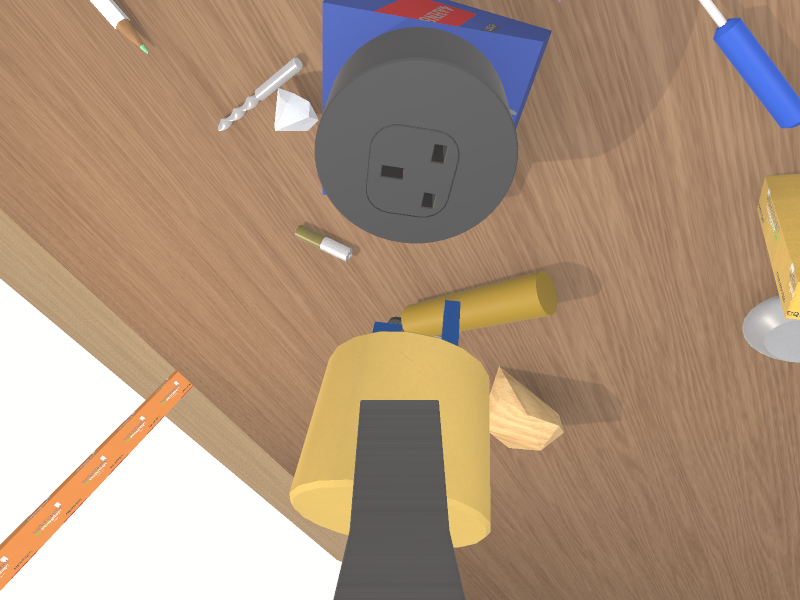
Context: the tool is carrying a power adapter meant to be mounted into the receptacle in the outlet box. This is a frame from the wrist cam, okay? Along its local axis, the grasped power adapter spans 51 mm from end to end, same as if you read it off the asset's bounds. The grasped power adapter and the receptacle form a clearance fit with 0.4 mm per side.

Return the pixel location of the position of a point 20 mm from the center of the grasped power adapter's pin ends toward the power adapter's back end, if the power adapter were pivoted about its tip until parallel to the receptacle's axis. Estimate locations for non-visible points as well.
(413, 391)

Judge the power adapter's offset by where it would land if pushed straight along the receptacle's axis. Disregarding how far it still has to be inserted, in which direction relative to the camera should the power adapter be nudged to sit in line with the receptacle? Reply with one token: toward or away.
toward

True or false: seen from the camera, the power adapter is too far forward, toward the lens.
False

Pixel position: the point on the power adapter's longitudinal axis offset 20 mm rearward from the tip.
(406, 390)

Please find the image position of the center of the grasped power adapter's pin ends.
(414, 328)

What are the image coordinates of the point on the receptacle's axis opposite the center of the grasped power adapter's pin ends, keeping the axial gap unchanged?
(404, 326)

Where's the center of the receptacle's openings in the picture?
(410, 175)

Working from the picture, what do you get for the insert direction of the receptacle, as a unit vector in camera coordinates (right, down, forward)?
[0.04, -0.75, 0.66]

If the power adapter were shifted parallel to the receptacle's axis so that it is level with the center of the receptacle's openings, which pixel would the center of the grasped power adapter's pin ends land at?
(418, 177)

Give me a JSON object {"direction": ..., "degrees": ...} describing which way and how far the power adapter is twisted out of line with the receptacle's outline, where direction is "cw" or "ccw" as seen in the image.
{"direction": "ccw", "degrees": 8.0}

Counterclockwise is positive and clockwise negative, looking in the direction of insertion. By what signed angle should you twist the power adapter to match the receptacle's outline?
-8.0°

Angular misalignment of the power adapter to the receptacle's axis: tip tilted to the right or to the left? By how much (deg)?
right, 5.4°

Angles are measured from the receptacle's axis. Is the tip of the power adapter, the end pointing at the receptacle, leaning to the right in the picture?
Yes

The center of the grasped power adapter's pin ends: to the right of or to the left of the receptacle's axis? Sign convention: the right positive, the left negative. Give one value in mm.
3.0

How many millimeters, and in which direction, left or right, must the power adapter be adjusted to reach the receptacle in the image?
3.0 mm, left

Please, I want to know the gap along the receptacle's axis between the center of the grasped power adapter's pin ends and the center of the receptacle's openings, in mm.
77.2 mm

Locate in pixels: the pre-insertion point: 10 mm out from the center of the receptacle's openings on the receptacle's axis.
(410, 189)

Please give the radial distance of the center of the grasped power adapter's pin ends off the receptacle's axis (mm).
3.2 mm

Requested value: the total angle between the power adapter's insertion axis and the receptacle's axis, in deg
5.4°
